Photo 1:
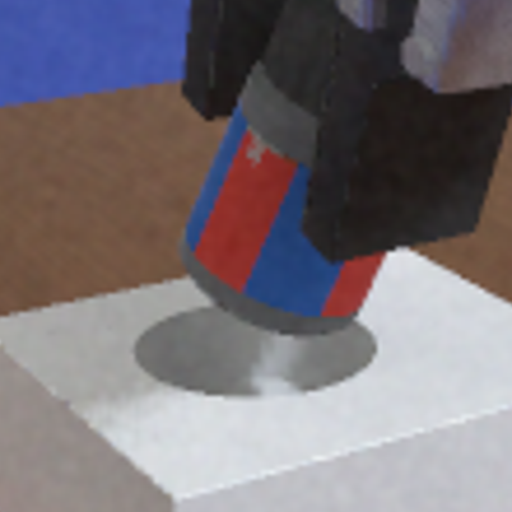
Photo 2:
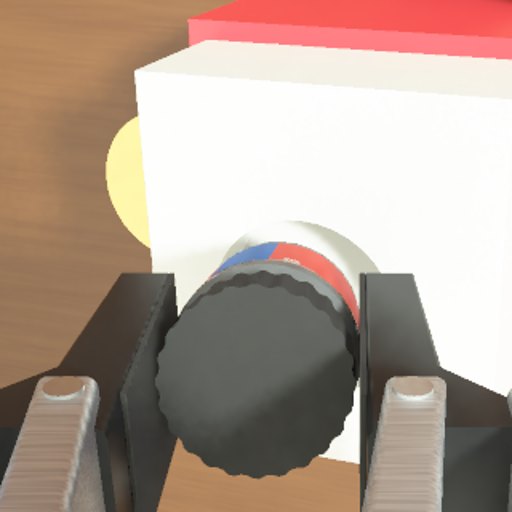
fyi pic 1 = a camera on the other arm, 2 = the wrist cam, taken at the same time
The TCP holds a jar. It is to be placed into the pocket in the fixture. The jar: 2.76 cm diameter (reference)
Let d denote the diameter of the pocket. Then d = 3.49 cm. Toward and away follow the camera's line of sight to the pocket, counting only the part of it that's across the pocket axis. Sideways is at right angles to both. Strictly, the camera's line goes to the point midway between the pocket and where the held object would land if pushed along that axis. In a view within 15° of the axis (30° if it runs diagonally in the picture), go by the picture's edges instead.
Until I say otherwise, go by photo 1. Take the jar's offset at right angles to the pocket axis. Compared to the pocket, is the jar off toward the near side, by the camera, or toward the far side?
Toward the far side, 2.0 mm.

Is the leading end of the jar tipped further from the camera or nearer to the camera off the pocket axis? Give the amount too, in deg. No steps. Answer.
7.9° further

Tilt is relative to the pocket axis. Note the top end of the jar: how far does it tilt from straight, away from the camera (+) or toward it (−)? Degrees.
-7.9°

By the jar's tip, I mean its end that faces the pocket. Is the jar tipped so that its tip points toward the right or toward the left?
Its tip points toward the left.

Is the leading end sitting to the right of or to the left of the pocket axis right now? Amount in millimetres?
1.3 mm right
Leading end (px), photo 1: (264,288)
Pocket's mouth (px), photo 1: (255,346)
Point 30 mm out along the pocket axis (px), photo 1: (253,147)
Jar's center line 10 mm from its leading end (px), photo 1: (290,230)
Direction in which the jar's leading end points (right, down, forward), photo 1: [-0.39, 0.84, 0.38]
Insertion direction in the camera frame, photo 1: [-0.02, 0.95, 0.32]
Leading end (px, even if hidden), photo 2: (280,319)
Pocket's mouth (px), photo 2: (303,311)
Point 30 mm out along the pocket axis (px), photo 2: (236,391)
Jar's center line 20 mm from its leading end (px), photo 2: (270,343)
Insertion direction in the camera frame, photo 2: [0.30, -0.42, 0.86]
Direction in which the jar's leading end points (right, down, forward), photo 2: [0.00, -0.18, 0.98]
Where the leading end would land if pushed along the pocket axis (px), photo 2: (297,300)
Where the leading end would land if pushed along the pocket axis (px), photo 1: (265,341)
